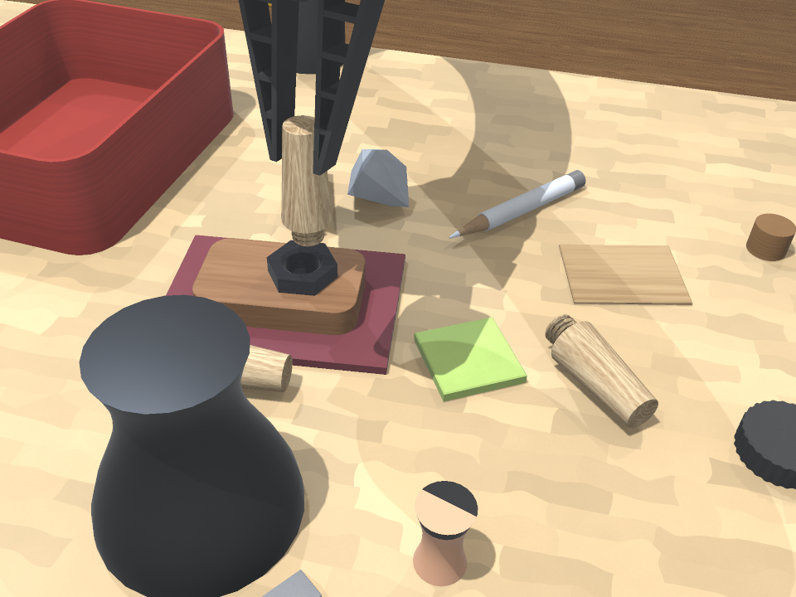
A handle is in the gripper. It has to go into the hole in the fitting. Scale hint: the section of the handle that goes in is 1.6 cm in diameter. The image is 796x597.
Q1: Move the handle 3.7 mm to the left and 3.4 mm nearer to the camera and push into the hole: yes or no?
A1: Yes. It's already straight, so go ahead.
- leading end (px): [308, 237]
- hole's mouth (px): [301, 260]
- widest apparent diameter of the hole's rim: 35 px
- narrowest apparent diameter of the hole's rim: 22 px
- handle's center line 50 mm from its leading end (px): [303, 147]
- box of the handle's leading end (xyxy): [293, 228, 323, 246]
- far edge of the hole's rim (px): [301, 249]
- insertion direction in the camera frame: [-0.03, 0.75, 0.67]
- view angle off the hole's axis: 51°
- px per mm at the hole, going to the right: 2.1
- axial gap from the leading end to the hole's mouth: 11.5 mm
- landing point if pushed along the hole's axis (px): [309, 255]
